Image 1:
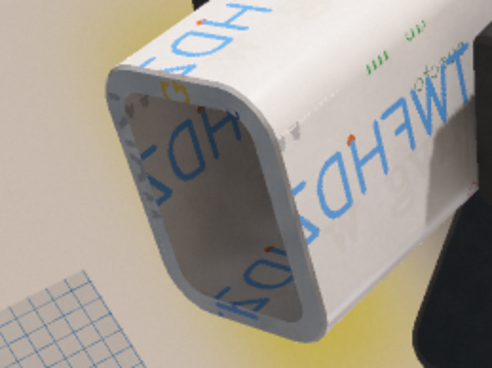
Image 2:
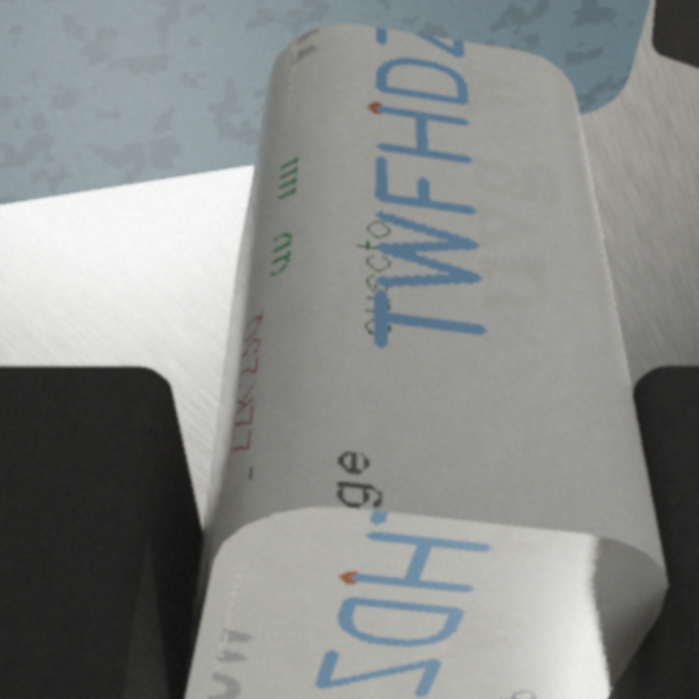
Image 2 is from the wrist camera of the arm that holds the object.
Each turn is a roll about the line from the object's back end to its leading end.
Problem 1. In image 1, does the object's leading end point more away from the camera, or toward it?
Toward
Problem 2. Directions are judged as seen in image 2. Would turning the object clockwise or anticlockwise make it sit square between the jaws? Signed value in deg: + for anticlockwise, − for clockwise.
+12
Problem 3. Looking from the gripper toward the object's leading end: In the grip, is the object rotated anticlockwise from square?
No
